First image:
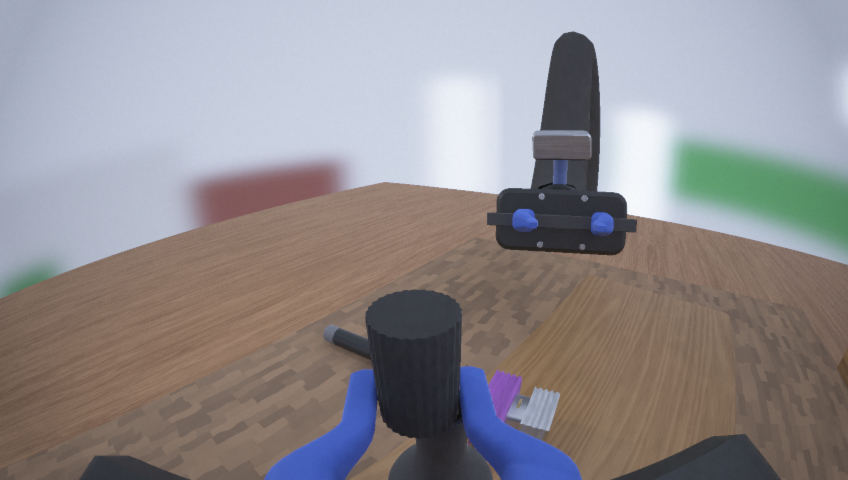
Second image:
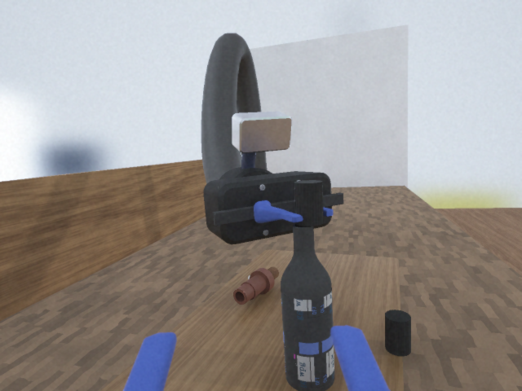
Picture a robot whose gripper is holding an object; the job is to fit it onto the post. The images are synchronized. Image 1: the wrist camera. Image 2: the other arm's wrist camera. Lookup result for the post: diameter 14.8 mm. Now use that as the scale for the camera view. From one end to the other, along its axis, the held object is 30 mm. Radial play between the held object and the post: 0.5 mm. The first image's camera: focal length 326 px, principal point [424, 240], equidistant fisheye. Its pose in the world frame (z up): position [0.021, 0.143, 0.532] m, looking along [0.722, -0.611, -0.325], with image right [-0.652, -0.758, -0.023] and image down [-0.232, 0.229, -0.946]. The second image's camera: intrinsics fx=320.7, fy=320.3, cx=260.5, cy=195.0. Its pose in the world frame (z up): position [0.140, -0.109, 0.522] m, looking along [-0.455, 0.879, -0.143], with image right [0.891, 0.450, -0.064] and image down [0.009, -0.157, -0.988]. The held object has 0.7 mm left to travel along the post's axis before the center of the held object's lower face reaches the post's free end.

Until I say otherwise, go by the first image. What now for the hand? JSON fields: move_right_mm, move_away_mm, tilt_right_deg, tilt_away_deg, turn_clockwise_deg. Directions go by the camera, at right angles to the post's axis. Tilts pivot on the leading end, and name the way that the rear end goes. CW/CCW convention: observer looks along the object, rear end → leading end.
{"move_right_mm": 5.8, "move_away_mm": 0.9, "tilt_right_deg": 1, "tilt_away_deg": 0, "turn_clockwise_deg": 0}
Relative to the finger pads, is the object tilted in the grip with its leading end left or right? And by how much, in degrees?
Right, 1°
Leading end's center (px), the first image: [419, 408]
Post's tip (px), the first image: [442, 407]
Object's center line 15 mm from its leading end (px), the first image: [416, 365]
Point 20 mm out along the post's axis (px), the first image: [442, 348]
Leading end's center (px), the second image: [309, 222]
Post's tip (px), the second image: [303, 225]
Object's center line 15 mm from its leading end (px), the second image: [308, 202]
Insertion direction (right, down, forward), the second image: [0.06, 0.99, 0.14]
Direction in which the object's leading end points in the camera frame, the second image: [0.05, 0.99, 0.15]
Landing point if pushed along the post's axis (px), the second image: [309, 223]
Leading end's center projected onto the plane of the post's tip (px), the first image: [419, 410]
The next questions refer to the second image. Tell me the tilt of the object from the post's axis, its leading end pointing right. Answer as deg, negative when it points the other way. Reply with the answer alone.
-1
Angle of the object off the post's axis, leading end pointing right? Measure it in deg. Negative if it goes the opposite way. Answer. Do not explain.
-1
